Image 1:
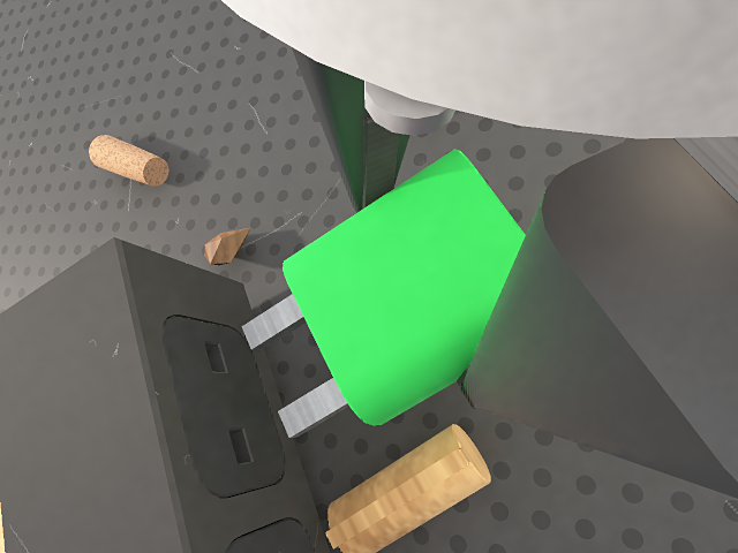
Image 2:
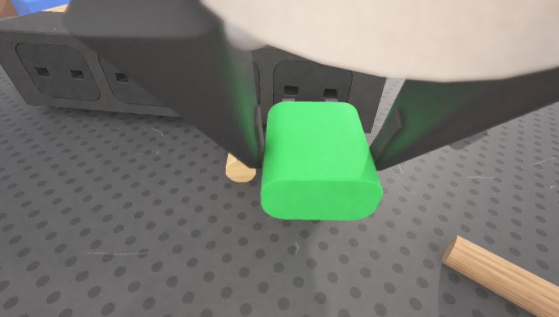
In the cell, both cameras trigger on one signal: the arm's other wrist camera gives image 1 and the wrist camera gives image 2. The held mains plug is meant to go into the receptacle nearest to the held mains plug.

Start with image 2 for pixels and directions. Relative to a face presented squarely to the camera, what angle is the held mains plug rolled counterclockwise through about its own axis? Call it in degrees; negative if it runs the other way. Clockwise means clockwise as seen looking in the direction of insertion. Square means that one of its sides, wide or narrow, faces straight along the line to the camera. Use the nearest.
-10
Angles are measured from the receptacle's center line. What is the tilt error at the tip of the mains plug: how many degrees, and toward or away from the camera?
5° toward the camera
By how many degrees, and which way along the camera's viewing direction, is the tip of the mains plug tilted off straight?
5° toward the camera
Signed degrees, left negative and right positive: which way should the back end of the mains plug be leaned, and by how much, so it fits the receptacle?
-5°
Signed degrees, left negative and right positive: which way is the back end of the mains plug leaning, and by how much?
+5°
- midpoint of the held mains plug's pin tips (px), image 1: (266, 381)
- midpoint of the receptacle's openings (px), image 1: (228, 399)
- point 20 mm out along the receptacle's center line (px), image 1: (297, 363)
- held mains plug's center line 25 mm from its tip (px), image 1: (357, 324)
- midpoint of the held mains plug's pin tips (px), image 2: (309, 101)
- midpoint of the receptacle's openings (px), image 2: (310, 92)
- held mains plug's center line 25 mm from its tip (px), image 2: (312, 132)
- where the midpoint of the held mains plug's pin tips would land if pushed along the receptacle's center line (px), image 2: (310, 92)
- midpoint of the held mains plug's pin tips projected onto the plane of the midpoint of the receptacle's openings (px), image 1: (228, 401)
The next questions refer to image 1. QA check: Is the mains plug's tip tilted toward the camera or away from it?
The tip is tilted 6° toward the camera.
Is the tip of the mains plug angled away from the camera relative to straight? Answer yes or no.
no
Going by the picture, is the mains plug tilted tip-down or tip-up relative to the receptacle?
tip-down
